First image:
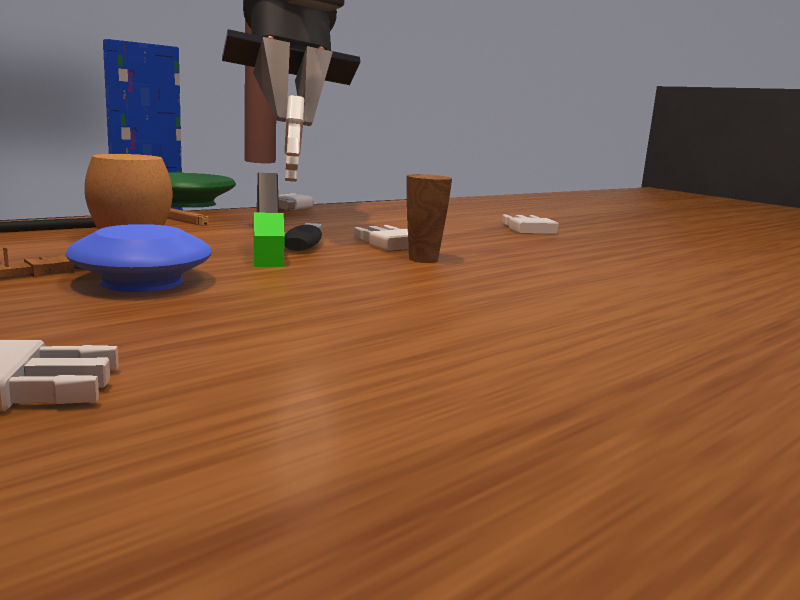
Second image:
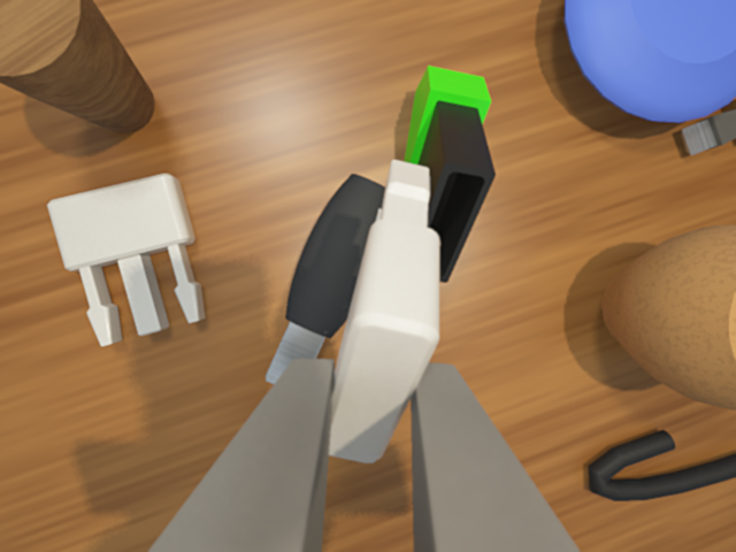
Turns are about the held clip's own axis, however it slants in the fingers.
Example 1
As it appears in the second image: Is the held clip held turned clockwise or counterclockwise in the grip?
clockwise

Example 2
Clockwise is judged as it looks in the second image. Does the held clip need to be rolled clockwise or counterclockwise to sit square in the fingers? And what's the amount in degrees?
counterclockwise, 10.3°

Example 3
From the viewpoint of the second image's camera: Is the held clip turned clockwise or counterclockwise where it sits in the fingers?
clockwise

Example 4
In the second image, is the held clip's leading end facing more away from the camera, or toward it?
away
